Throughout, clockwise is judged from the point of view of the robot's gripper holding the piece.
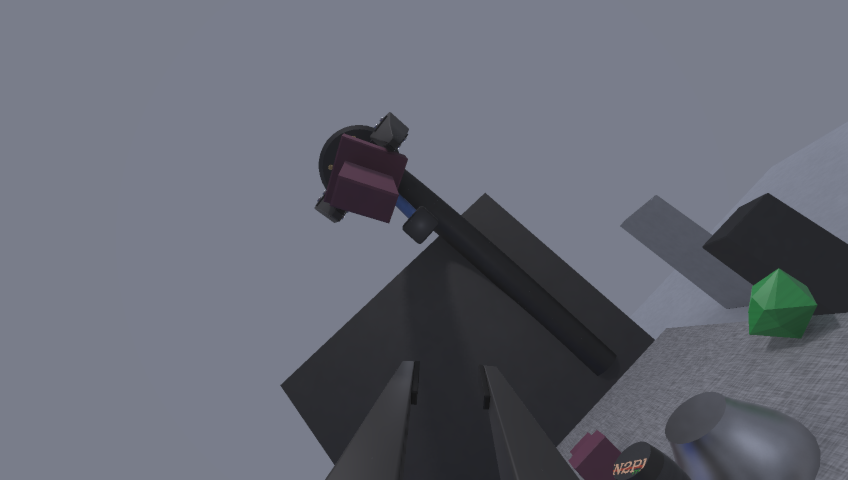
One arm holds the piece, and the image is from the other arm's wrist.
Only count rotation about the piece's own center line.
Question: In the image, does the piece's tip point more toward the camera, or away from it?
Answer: Toward
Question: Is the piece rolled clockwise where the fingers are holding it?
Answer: Yes
